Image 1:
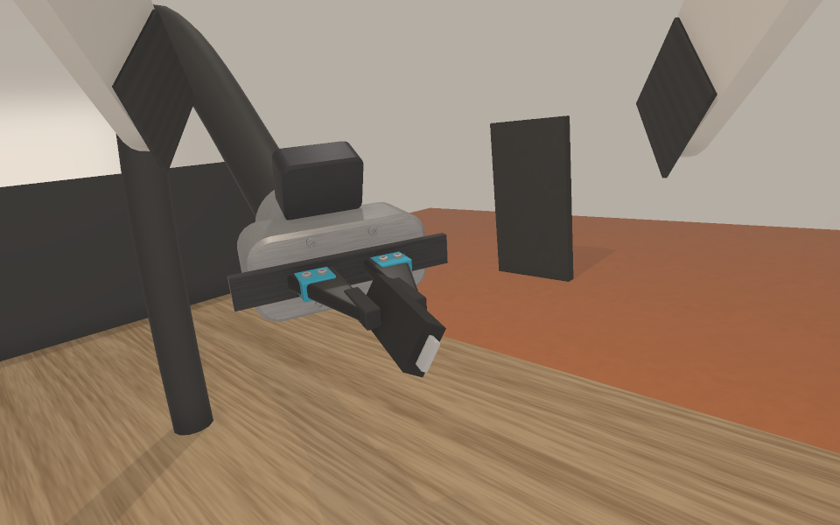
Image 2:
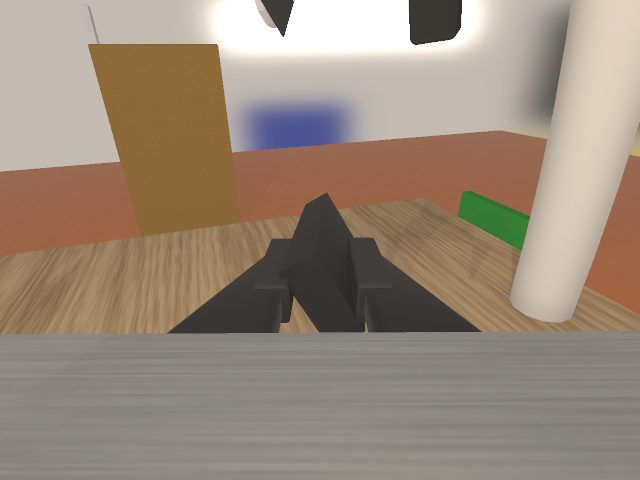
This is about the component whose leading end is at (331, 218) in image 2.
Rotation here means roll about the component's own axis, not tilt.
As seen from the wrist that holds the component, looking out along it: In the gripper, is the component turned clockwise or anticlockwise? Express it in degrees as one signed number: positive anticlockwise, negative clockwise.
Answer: 30

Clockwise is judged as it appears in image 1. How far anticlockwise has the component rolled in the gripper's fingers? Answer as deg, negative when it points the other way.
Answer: -30

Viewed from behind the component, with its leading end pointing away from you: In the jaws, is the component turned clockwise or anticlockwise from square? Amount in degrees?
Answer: 30 degrees anticlockwise
